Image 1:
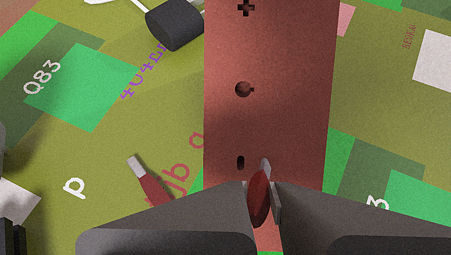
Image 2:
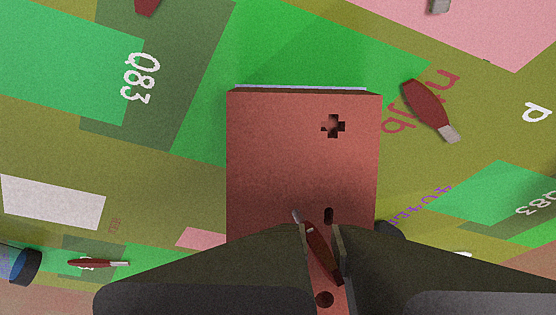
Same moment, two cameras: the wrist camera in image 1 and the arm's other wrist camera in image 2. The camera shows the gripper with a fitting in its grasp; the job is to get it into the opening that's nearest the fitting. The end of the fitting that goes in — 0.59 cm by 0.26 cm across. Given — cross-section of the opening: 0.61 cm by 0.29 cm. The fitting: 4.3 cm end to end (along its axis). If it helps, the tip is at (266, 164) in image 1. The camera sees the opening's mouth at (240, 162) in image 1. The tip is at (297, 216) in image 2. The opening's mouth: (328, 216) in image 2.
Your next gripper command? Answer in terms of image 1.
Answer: Tilt the fitting's back end 10° to the right, pivoting on its tip. Roll it 25° clockwise, as seen from its back end. Shift the fitting 9.6 mm to the left and 2.1 mm toward the viewer. Then guide it straight in.
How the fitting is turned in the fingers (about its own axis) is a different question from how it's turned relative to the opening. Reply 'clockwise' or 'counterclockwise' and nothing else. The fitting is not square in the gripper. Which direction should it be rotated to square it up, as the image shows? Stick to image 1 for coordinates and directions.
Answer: clockwise
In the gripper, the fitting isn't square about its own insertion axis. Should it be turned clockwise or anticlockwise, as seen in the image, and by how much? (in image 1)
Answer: clockwise, 25°
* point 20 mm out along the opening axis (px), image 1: (242, 183)
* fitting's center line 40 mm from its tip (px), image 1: (255, 215)
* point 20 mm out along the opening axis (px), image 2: (336, 240)
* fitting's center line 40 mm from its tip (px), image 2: (333, 270)
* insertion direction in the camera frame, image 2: [0.01, -0.20, 0.98]
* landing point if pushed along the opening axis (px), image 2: (297, 215)
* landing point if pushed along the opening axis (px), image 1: (266, 163)
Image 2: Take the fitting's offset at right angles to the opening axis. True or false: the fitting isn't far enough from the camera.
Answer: True
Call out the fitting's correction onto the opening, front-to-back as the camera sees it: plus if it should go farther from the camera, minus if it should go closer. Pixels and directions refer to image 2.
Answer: +2.2 mm
